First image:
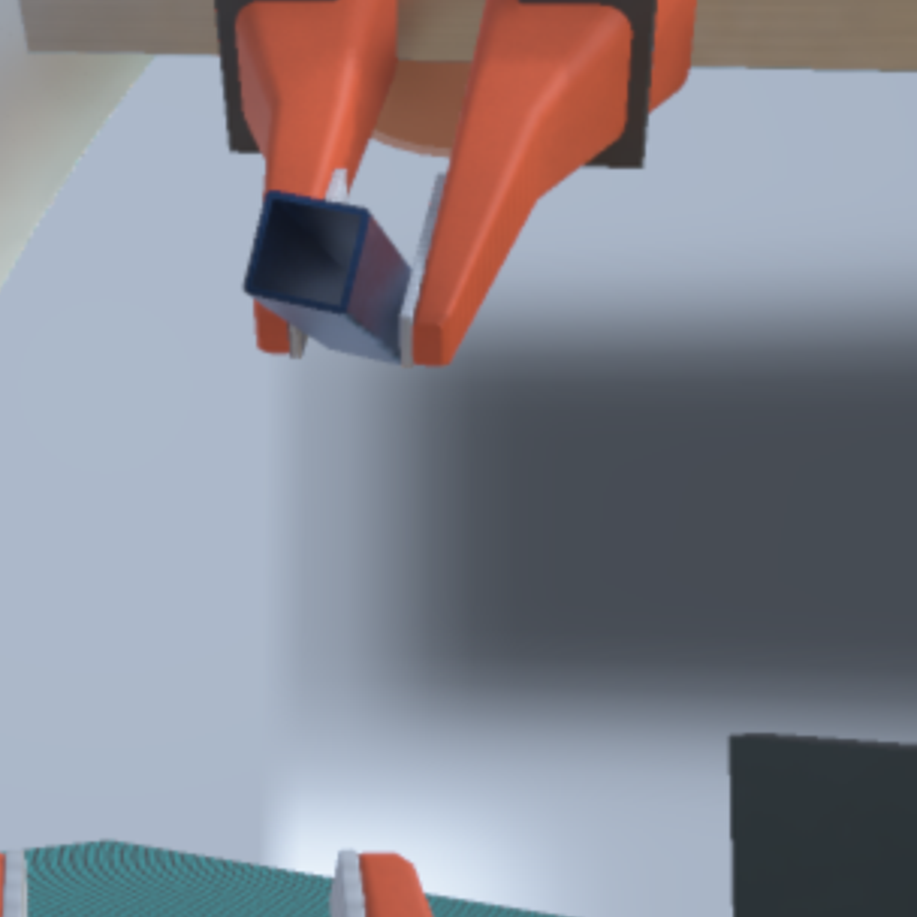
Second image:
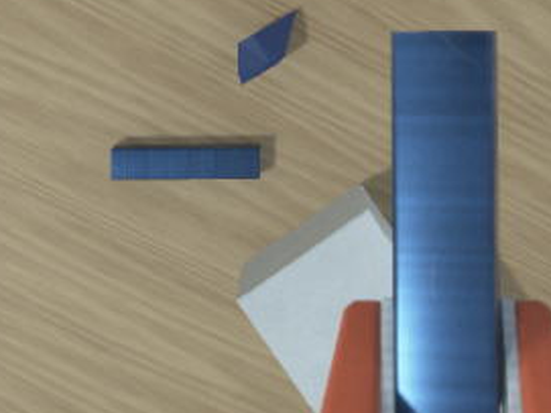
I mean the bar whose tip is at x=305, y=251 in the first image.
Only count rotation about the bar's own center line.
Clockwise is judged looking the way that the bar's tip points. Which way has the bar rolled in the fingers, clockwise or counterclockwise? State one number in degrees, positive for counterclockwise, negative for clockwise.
8.3
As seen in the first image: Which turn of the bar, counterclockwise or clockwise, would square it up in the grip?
Counterclockwise
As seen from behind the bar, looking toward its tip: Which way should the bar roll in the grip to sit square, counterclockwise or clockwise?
Clockwise
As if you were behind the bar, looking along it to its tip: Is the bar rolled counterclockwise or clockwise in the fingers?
Counterclockwise
